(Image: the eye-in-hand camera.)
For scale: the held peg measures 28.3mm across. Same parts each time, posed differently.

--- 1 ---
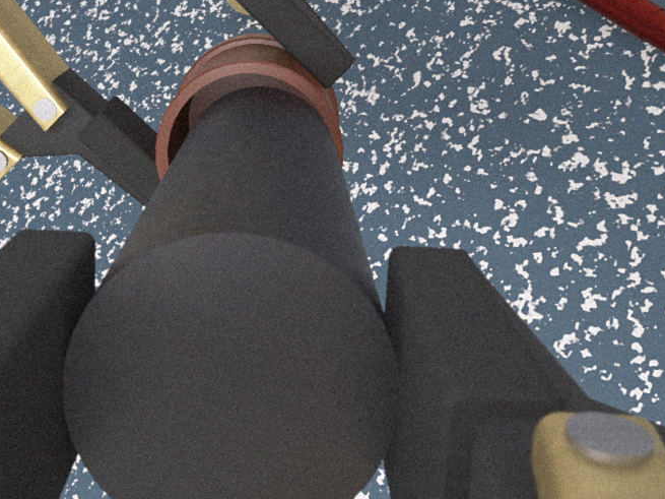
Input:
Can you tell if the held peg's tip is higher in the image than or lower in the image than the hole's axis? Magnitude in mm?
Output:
lower, 1 mm
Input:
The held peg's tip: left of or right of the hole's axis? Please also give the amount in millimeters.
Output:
right, 2 mm
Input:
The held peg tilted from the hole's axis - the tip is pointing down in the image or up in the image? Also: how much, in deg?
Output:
0°
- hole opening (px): [249, 154]

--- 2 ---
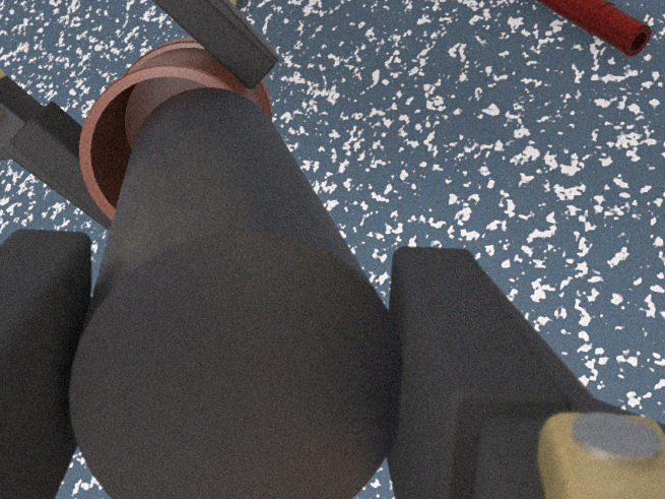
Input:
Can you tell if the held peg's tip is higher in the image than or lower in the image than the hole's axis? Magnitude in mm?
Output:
0 mm
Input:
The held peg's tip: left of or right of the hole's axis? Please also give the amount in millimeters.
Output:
right, 8 mm
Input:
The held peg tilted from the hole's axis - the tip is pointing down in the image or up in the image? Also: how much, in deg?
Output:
0°
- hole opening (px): [170, 155]

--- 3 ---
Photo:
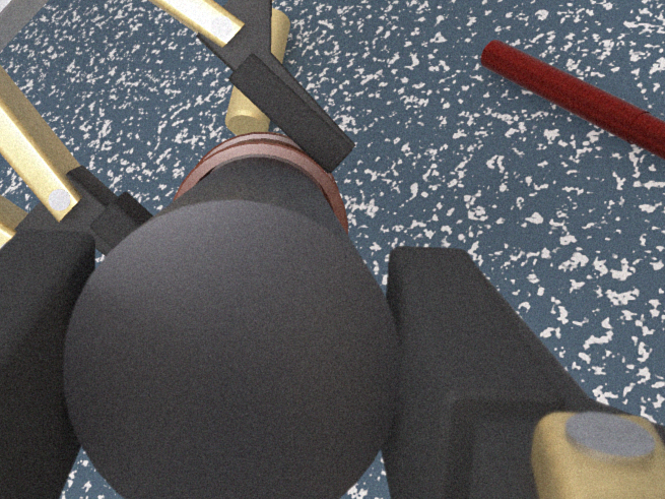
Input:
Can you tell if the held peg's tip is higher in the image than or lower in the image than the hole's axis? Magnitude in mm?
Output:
higher, 1 mm
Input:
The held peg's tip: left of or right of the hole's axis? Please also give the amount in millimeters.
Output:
0 mm
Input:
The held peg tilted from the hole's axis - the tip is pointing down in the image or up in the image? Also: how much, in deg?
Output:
0°
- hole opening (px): [257, 232]

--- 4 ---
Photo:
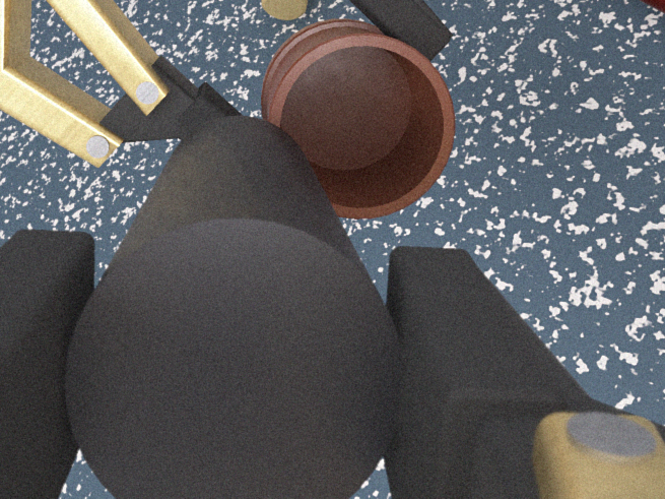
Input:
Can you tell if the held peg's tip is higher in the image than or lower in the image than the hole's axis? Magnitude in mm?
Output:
lower, 12 mm
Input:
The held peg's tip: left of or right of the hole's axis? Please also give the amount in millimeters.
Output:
left, 23 mm
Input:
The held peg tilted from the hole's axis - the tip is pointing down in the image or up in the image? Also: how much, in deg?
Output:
down, 2°
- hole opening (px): [362, 128]

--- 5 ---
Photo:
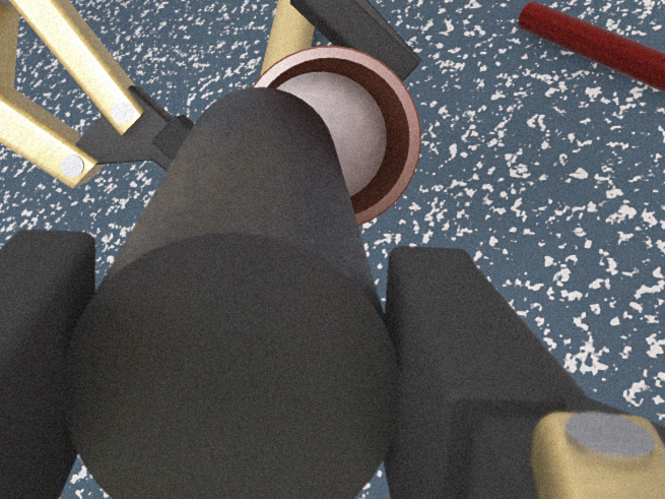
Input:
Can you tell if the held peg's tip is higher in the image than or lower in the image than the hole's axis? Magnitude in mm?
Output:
lower, 4 mm
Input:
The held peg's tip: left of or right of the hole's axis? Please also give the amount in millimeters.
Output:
left, 13 mm
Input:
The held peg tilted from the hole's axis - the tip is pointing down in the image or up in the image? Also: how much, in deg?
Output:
up, 11°
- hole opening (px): [329, 138]
